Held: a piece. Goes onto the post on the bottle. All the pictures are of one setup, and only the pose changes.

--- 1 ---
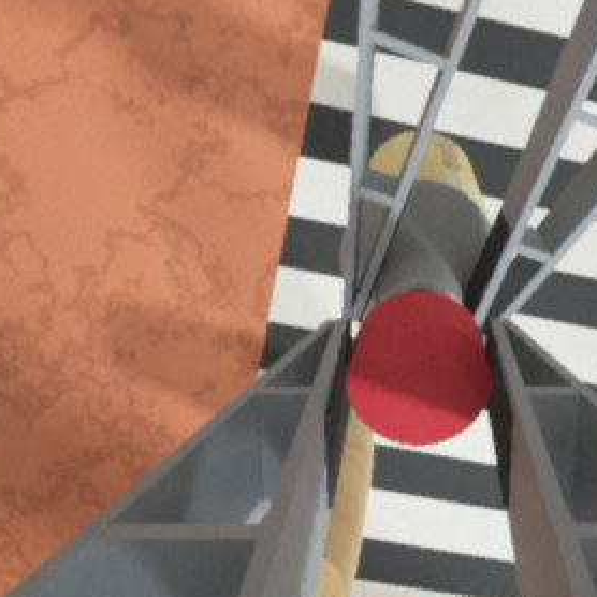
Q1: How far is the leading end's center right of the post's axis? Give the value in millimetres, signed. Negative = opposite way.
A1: 0.0

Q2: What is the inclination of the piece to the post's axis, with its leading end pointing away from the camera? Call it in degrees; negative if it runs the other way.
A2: 0

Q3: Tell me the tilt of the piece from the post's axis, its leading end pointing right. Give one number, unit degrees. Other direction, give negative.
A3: 0
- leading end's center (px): (418, 350)
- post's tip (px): (418, 323)
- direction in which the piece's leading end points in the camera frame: [-0.01, -0.27, 0.96]

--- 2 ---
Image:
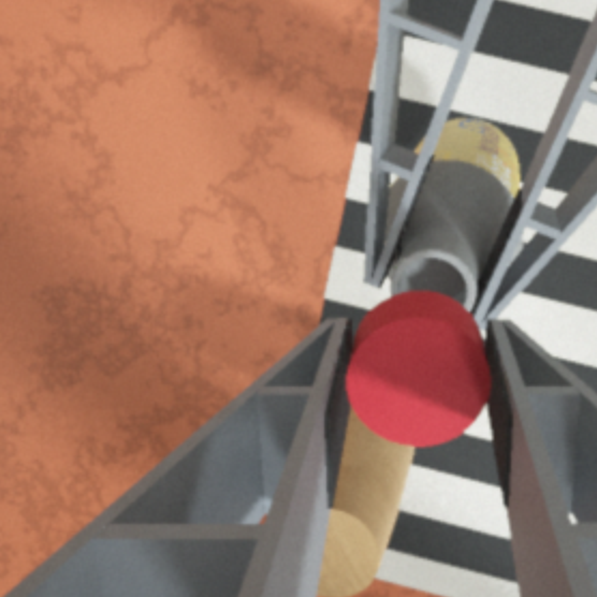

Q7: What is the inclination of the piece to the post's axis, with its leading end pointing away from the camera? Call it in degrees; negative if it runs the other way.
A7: 2

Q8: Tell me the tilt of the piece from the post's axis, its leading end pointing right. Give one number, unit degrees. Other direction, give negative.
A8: -7
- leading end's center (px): (418, 350)
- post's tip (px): (432, 290)
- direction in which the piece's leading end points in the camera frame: [-0.01, -0.27, 0.96]

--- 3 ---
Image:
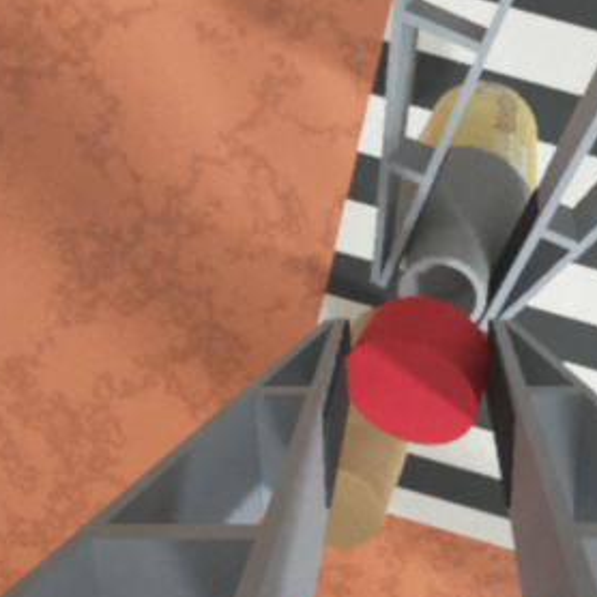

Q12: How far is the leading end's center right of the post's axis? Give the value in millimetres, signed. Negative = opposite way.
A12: 0.1

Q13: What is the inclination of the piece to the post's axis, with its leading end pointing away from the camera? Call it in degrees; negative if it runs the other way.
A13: -9

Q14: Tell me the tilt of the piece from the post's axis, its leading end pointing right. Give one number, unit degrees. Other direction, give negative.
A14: 8
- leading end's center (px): (428, 348)
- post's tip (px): (440, 296)
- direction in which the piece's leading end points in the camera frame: [0.30, -0.48, 0.82]

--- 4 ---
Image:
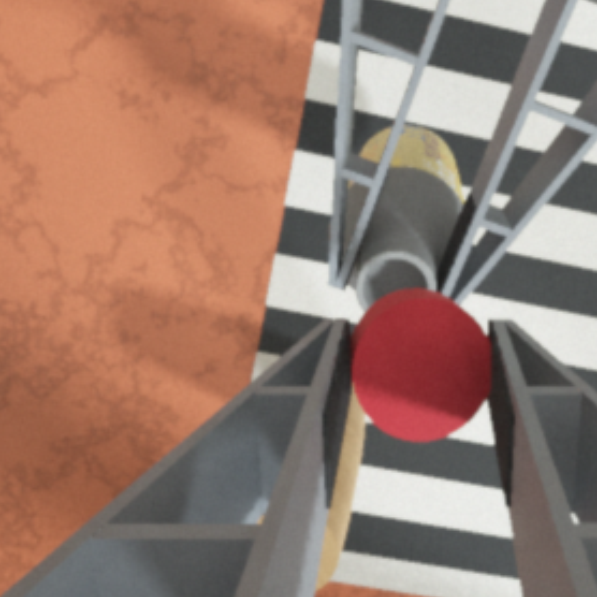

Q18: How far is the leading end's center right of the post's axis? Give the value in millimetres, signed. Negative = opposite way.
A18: 4.5

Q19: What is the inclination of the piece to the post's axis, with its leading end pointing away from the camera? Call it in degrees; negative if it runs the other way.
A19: 15

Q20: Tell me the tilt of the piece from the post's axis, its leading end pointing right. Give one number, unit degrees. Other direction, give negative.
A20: -8
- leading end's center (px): (413, 352)
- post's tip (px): (395, 289)
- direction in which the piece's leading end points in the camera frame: [-0.17, -0.02, 0.99]

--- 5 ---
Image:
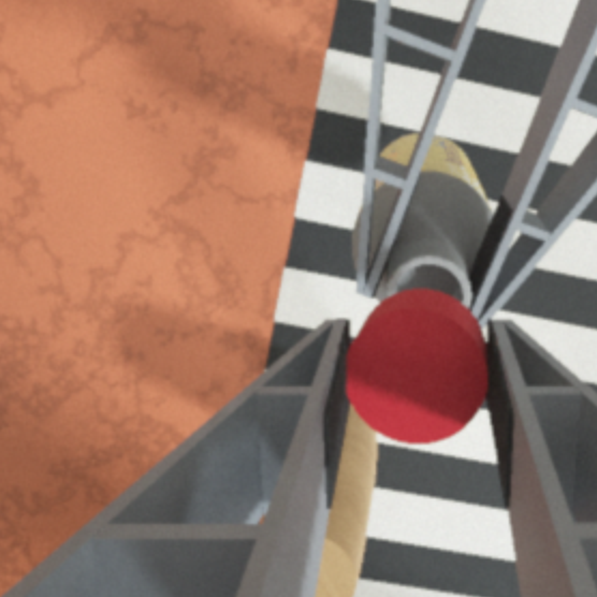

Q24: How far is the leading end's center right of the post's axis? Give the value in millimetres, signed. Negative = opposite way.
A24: -1.8

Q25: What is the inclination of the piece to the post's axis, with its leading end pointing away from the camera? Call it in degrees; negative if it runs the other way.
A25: 5

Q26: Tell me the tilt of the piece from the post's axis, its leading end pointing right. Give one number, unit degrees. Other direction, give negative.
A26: 6
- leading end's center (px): (421, 351)
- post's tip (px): (428, 297)
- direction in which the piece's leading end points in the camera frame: [0.09, -0.16, 0.98]
